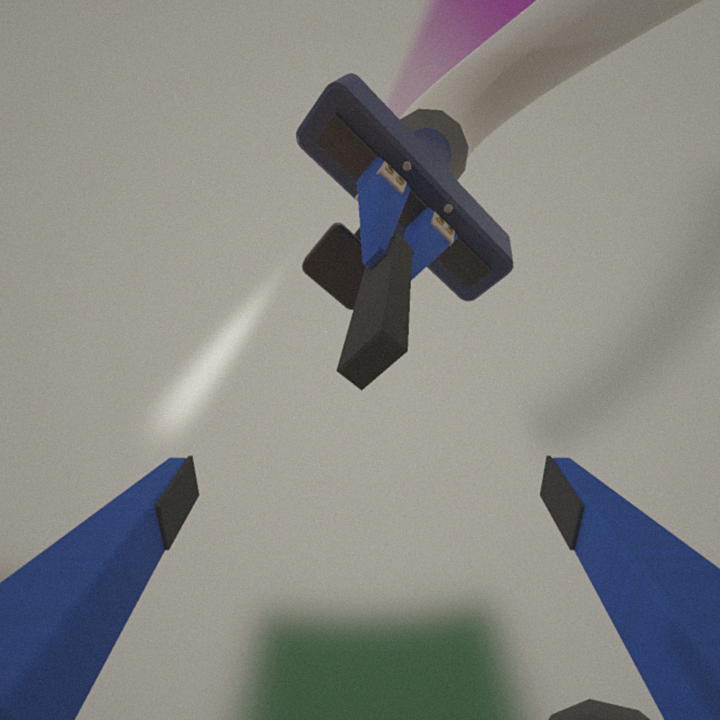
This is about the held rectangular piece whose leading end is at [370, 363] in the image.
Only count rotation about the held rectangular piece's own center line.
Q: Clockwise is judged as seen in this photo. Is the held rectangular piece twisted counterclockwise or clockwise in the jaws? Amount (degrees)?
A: 0°

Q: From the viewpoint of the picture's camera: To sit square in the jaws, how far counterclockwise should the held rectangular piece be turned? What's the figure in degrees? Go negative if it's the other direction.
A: 0
